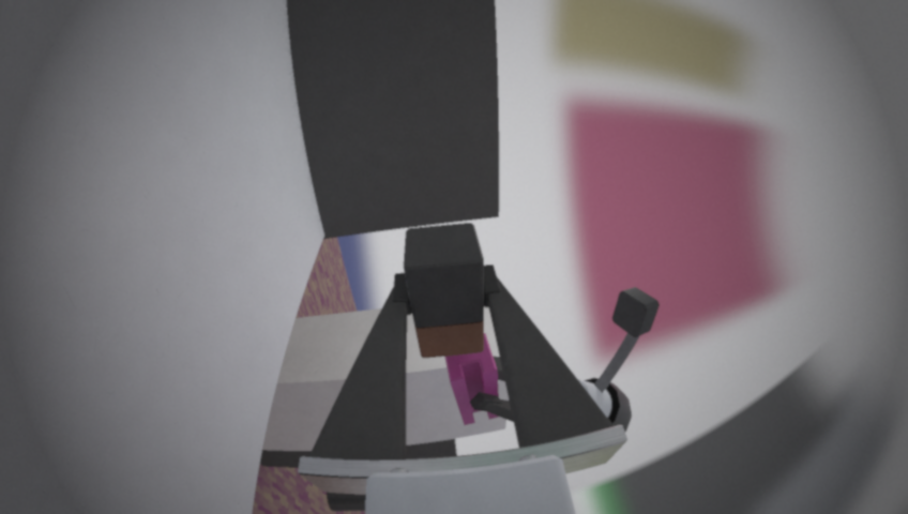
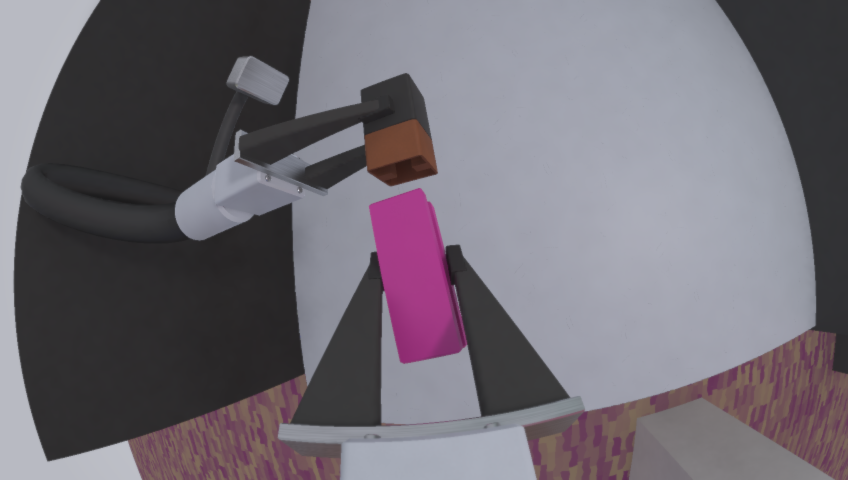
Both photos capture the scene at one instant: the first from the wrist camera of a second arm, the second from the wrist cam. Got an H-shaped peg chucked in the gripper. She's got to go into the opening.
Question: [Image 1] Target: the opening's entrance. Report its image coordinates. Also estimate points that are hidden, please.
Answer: (450, 332)
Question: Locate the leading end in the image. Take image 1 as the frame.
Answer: (468, 355)
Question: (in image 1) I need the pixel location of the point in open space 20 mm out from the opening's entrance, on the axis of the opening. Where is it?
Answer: (452, 355)
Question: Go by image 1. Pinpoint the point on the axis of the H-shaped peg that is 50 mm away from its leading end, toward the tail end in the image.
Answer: (475, 391)
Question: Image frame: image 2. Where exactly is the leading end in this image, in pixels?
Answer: (402, 204)
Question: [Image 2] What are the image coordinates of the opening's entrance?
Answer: (404, 172)
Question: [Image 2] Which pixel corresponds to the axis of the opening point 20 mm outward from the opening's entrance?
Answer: (409, 205)
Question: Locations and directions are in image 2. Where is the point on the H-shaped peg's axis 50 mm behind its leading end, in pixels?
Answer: (423, 298)
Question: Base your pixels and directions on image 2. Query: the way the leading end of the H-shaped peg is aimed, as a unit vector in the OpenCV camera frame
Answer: [-0.22, -0.93, 0.28]
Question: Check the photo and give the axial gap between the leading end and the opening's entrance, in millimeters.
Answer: 21.6 mm
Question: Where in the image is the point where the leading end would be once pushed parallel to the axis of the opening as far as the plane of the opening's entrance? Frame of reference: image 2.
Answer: (397, 167)
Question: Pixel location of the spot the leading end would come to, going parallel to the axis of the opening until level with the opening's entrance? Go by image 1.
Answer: (467, 330)
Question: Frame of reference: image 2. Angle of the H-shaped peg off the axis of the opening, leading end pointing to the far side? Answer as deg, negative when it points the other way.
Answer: 7
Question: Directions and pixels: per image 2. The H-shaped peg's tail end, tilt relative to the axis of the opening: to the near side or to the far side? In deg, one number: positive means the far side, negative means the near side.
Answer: -7
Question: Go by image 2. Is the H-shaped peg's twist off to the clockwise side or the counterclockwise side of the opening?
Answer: clockwise
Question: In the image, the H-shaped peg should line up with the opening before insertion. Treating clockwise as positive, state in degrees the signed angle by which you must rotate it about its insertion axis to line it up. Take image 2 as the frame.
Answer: -5°
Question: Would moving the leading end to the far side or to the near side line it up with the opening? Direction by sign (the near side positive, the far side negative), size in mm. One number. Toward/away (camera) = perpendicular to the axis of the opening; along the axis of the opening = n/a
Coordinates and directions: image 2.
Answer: -8.6
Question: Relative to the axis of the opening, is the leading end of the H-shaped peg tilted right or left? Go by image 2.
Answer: Left
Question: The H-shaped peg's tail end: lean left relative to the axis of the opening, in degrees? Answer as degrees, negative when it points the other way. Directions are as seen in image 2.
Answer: -4
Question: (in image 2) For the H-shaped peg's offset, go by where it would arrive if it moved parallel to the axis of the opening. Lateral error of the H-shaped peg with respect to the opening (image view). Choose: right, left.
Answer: Left
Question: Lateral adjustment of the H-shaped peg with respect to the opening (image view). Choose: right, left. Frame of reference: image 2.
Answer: Right
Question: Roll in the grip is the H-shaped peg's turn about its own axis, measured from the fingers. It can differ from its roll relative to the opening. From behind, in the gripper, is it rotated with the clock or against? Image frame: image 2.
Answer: against
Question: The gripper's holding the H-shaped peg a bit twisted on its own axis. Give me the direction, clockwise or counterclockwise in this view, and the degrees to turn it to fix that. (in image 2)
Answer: Clockwise, 15°
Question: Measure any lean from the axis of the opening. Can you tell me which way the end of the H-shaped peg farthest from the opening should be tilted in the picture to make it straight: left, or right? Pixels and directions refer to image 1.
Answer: Left
